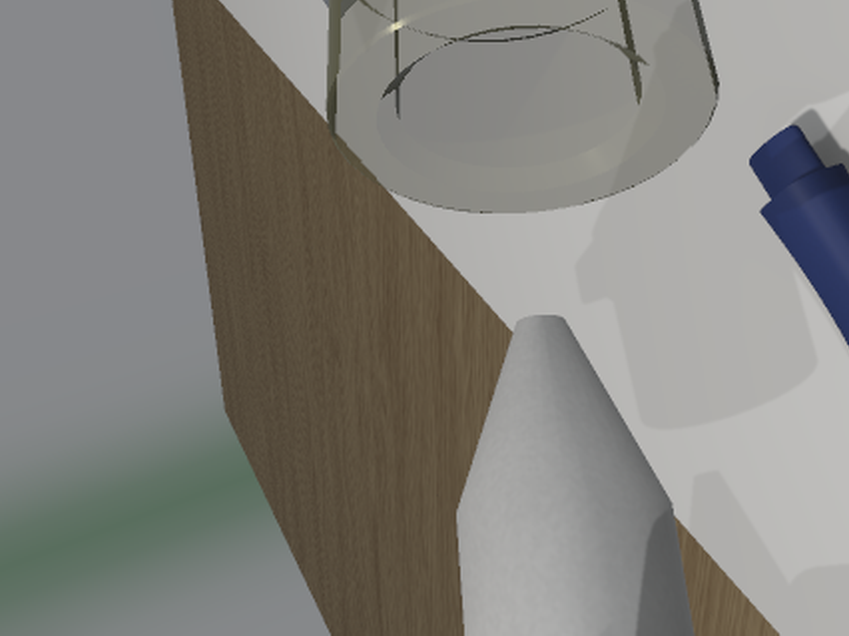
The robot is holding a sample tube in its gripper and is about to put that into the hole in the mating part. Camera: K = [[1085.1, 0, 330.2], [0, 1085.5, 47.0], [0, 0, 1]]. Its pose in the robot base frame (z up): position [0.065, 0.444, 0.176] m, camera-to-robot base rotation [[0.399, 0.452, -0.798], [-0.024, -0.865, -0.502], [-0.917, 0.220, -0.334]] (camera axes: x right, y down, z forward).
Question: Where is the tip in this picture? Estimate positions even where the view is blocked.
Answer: (540, 322)
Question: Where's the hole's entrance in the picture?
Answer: (518, 118)
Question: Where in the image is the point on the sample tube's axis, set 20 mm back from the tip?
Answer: (560, 494)
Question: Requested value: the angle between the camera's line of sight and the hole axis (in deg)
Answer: 55.6
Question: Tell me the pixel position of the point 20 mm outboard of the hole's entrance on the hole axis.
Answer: (538, 302)
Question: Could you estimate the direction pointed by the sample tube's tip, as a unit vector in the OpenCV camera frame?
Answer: [-0.01, -0.85, 0.53]
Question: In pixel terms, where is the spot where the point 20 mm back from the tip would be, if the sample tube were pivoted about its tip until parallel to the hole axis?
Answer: (558, 489)
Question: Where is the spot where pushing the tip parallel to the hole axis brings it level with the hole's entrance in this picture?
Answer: (536, 281)
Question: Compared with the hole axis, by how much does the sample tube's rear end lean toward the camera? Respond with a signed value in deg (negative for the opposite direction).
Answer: -7.0
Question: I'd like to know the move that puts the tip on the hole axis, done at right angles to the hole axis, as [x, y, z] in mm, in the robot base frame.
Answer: [9.4, 33.8, 11.0]
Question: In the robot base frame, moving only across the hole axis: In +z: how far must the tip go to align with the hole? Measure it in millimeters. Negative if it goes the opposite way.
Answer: 11
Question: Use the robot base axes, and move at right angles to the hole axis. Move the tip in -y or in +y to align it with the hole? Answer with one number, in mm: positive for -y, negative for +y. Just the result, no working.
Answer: -34
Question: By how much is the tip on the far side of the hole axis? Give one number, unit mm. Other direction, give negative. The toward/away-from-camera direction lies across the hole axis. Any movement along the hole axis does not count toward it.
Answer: 37
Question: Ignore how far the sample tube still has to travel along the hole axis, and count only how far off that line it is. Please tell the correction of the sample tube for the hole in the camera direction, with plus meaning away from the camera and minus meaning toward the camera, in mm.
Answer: -37 mm
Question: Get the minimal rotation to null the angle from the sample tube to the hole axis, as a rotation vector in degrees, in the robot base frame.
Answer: [-3, -2, 6]
